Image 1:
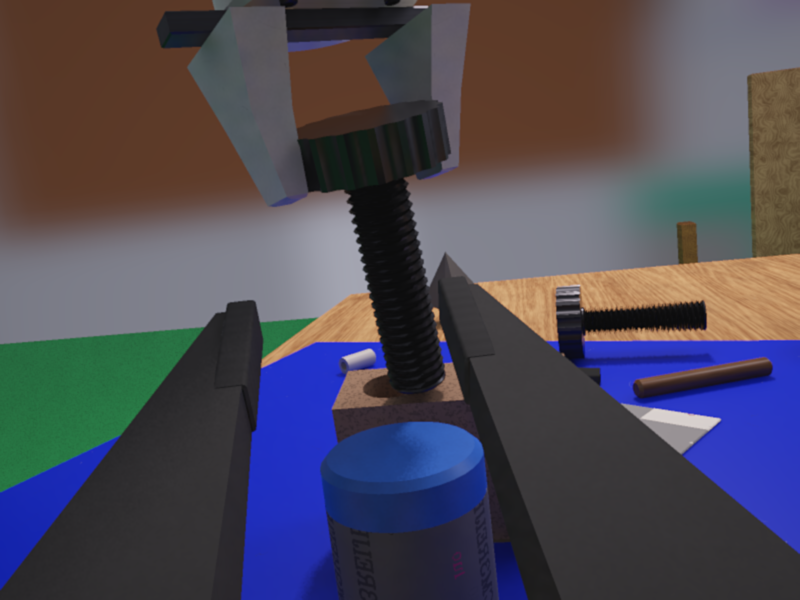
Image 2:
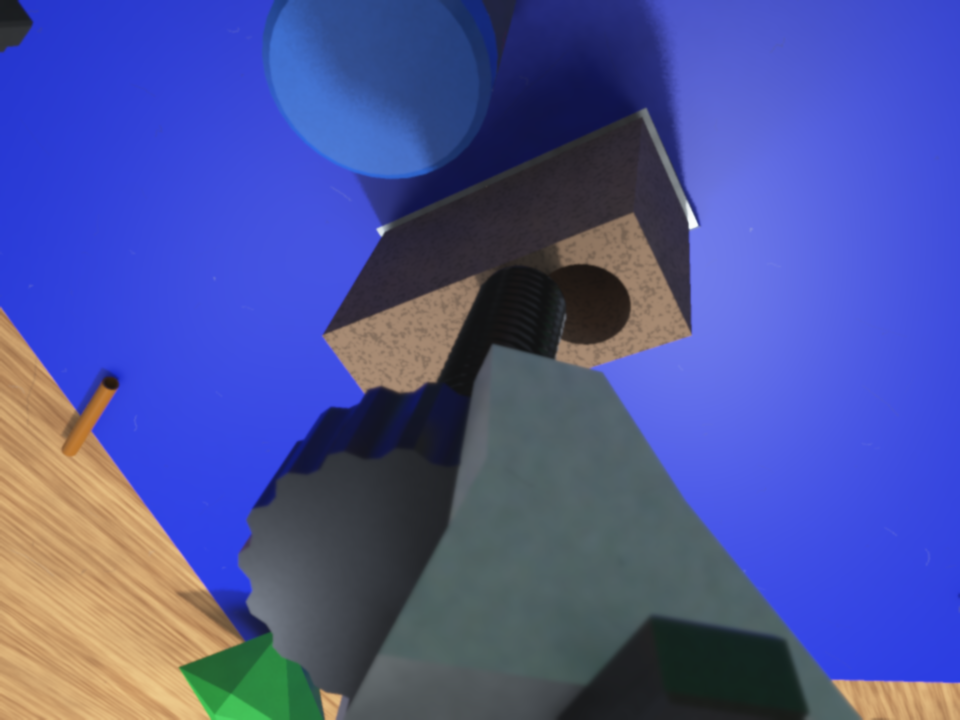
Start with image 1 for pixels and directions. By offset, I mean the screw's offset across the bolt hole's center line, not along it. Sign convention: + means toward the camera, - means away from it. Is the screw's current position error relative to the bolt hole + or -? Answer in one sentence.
The error is +.
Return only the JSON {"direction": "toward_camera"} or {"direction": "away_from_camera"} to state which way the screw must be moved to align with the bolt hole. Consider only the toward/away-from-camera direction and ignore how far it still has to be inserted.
{"direction": "away_from_camera"}
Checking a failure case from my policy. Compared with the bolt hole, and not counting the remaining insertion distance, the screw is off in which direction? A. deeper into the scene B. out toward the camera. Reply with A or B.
B
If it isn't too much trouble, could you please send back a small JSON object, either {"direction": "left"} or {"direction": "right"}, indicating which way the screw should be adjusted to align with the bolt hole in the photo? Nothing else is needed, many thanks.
{"direction": "left"}
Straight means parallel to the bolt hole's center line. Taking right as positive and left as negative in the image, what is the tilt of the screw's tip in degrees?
4°
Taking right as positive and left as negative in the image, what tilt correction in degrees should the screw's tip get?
-4°
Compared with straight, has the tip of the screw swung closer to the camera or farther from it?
farther
